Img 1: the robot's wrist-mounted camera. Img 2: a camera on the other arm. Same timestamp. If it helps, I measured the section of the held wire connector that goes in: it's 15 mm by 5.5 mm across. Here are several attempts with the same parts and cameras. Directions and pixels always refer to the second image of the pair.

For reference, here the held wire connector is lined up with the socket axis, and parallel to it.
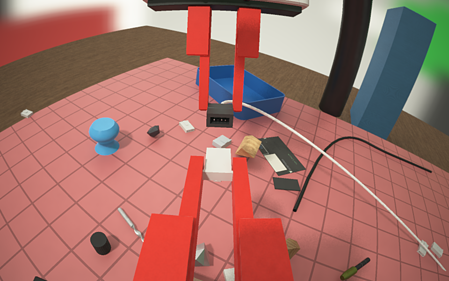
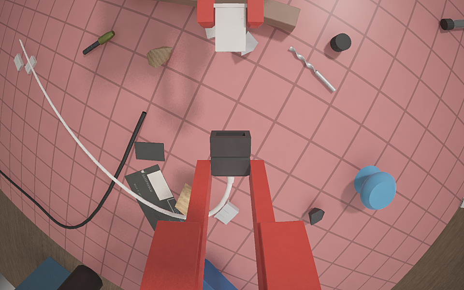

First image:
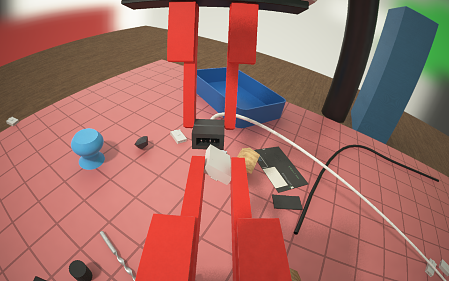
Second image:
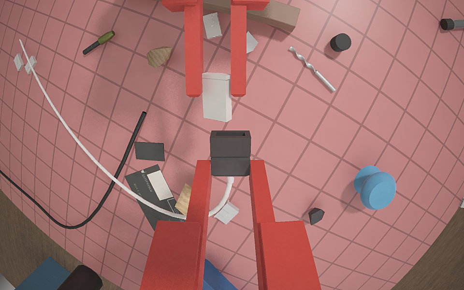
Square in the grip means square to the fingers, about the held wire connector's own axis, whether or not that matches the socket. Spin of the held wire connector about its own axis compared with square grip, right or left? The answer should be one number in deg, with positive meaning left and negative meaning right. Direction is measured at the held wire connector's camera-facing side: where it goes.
32
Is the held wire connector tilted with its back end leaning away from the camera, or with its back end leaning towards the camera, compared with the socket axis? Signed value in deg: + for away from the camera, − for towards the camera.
-5
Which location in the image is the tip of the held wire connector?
[217, 118]
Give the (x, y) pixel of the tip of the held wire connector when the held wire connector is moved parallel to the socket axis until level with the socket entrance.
[217, 132]

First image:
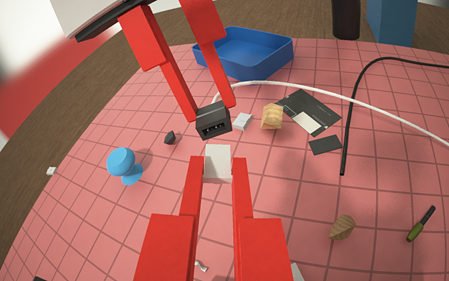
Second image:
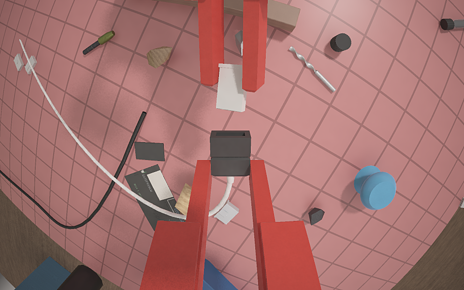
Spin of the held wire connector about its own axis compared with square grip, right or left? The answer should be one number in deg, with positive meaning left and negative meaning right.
1
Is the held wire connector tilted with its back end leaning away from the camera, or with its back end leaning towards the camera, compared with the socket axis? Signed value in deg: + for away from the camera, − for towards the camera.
5
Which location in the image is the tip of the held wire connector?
[230, 110]
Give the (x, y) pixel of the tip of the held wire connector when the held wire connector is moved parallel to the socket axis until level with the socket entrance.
[230, 131]

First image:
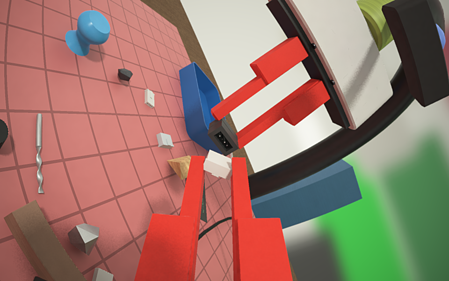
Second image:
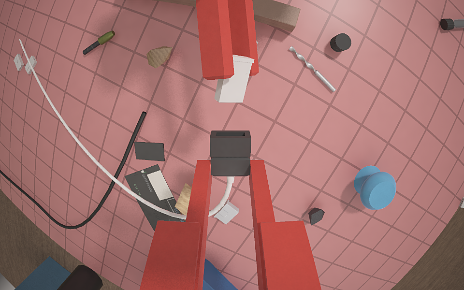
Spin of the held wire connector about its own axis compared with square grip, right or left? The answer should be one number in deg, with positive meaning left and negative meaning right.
21
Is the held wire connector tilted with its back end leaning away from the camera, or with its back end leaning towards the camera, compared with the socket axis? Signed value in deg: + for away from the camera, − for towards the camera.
-8
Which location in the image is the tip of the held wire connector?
[228, 100]
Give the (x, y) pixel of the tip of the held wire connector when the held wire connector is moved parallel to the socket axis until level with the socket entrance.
[228, 131]

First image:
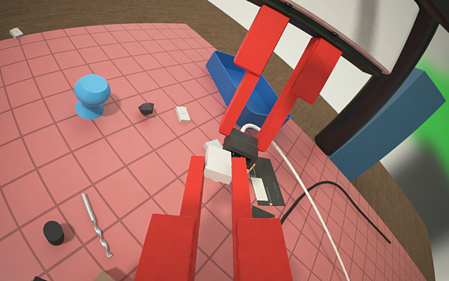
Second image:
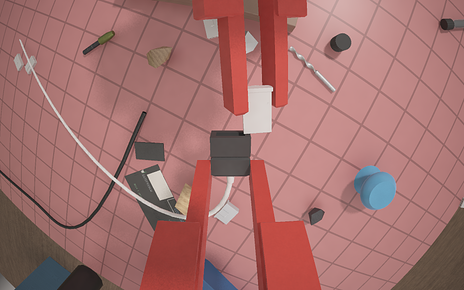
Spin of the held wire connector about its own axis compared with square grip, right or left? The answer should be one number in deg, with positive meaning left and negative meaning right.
21
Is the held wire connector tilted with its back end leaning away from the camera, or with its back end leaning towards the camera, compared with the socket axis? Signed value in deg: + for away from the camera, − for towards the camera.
-7
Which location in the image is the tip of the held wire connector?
[257, 131]
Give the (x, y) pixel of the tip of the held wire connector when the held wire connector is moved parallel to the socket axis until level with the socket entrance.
[257, 133]

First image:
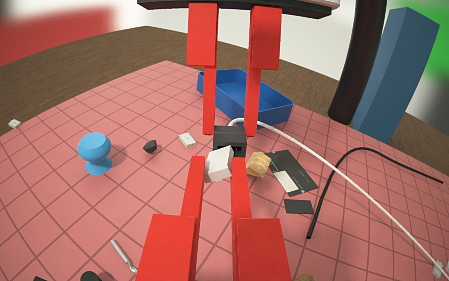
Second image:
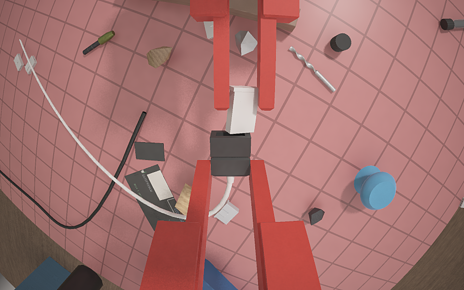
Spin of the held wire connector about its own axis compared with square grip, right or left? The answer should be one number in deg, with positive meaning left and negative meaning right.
-27
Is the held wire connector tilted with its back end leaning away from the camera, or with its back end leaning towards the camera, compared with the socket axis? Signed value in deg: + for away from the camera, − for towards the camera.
-1
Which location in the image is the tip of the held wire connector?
[239, 131]
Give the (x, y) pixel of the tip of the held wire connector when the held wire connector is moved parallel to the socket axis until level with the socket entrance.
[239, 133]
